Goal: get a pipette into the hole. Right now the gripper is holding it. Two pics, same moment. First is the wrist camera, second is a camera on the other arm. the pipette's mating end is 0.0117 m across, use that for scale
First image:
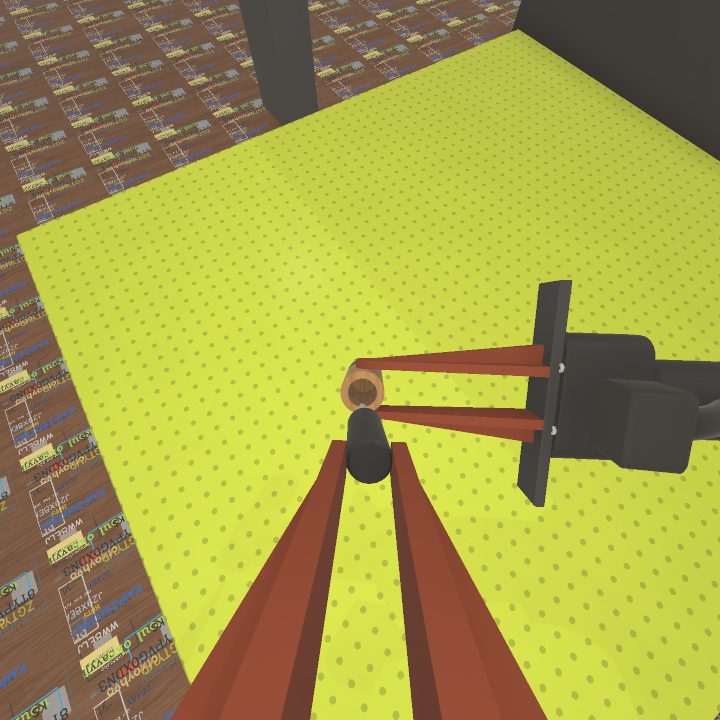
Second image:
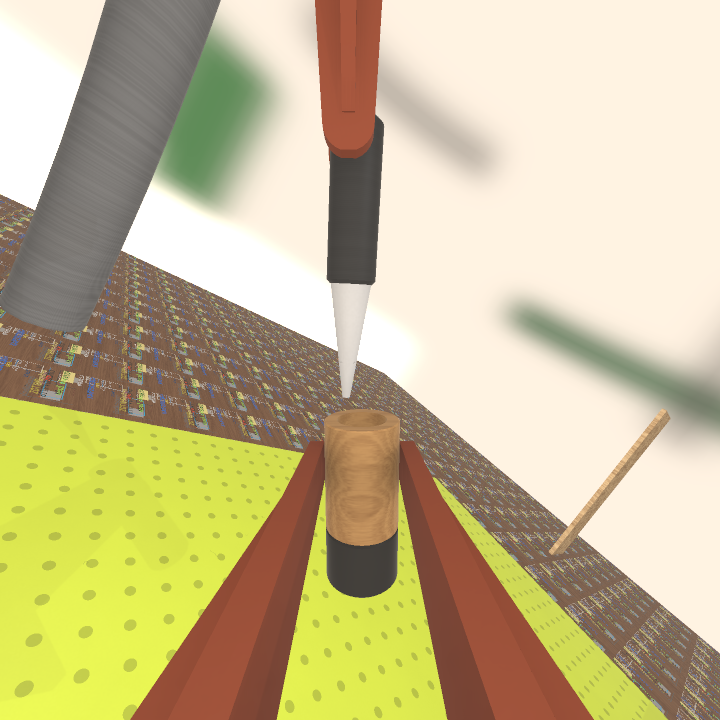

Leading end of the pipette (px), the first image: [361, 405]
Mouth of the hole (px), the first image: [362, 392]
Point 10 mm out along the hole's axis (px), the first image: [361, 397]
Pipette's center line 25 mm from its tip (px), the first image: [363, 418]
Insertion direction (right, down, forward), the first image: [0.03, -0.16, 0.99]
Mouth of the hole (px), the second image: [362, 419]
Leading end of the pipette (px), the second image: [346, 396]
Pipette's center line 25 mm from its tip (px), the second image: [349, 315]
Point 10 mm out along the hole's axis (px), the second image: [362, 387]
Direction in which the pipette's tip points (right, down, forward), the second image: [-0.05, 0.98, 0.21]
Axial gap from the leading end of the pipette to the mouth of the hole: 7.2 mm
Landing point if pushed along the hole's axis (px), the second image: [346, 419]
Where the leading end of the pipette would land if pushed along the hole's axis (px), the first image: [362, 401]
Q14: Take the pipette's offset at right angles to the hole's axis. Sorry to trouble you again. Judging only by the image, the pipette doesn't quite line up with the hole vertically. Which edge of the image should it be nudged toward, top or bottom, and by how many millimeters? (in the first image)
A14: Top, 4.9 mm
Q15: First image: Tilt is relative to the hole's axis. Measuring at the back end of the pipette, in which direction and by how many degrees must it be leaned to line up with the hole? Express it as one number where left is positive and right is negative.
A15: +4°
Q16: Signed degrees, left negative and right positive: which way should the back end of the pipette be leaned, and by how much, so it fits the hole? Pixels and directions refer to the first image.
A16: -4°
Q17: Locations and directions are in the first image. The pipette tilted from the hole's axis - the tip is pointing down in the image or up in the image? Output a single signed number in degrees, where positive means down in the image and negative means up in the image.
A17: 3
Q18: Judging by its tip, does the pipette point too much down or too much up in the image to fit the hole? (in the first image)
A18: down
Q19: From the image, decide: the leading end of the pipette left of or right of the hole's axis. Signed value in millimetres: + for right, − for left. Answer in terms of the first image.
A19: -0.1
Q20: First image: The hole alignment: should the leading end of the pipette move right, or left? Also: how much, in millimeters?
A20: 0.1 mm right
